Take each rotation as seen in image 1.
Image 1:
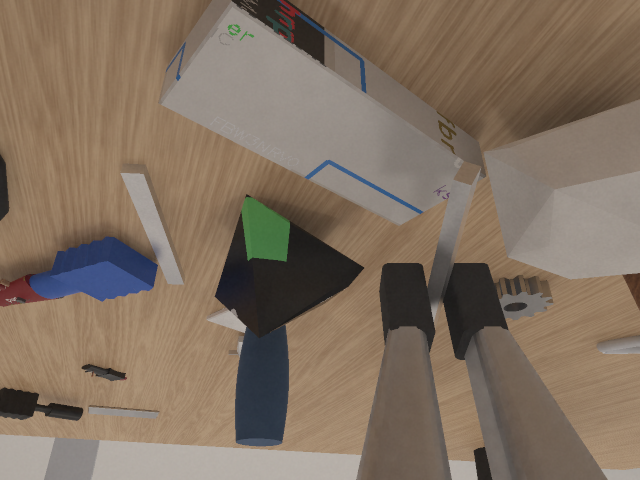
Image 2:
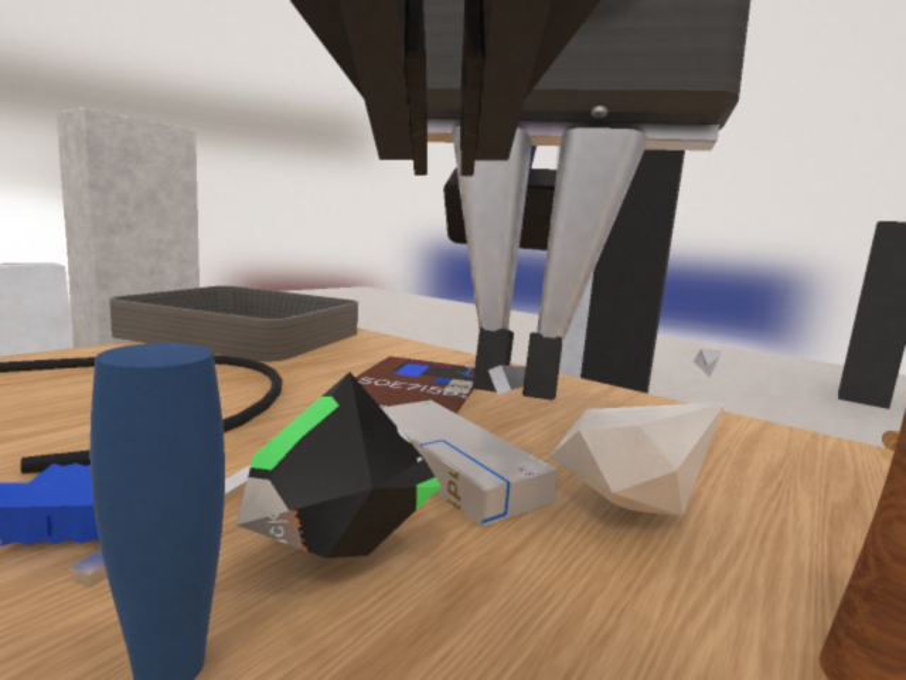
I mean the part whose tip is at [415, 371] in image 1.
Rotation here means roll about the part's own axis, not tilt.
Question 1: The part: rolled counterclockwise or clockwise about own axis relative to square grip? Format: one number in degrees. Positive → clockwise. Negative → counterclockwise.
+29
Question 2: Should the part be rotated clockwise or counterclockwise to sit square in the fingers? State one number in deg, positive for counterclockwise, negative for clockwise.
+29
